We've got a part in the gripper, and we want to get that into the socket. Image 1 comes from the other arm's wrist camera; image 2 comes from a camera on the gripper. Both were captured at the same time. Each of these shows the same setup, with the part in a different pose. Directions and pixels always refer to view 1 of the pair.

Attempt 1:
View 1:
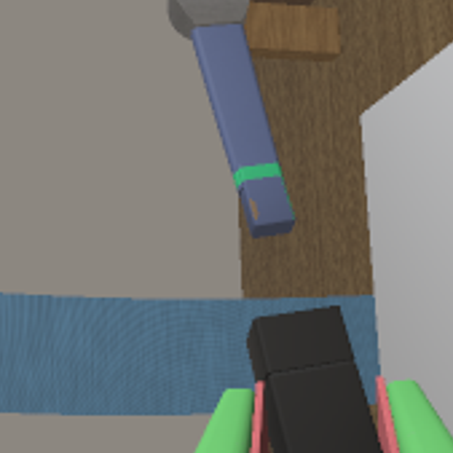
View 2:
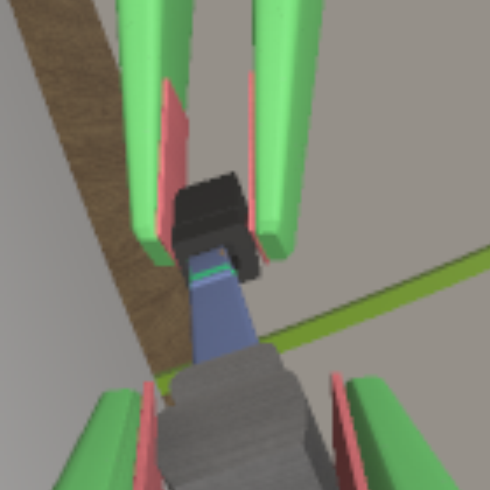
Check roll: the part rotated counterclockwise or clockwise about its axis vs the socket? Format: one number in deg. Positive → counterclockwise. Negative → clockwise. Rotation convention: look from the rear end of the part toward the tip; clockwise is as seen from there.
1
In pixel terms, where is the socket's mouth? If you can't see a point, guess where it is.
x=291, y=324

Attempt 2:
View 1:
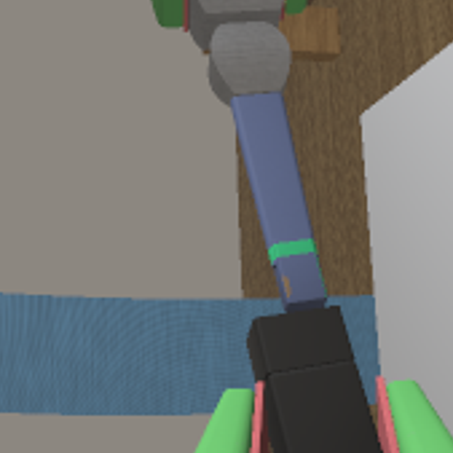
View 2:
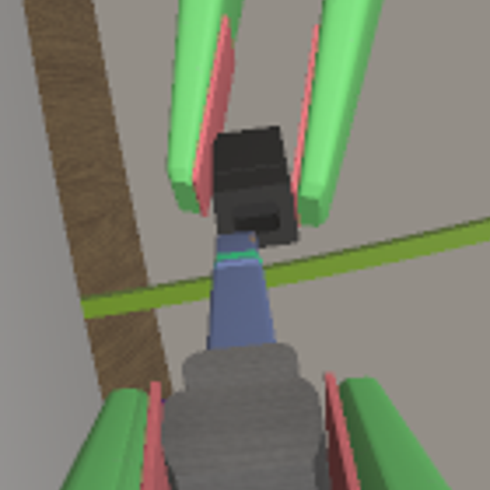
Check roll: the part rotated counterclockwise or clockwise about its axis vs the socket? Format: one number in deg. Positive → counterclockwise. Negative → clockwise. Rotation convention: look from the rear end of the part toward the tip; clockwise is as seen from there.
-1
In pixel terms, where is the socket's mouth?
x=291, y=324

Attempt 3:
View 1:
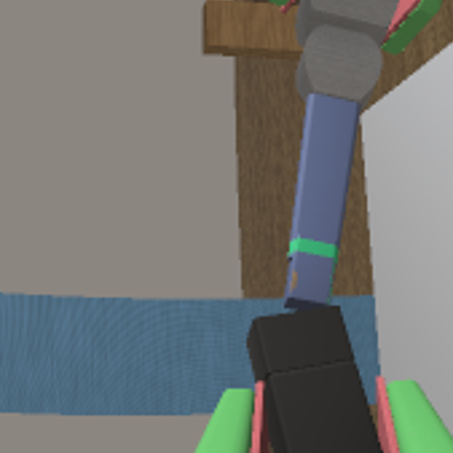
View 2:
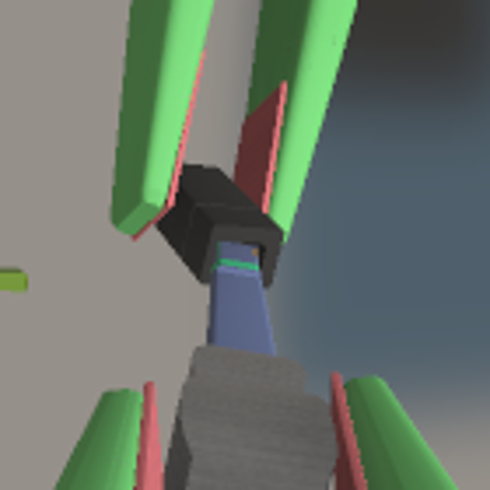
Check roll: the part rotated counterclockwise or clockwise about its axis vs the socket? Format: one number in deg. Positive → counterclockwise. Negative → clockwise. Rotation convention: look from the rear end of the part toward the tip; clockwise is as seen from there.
2
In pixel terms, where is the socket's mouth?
x=291, y=324
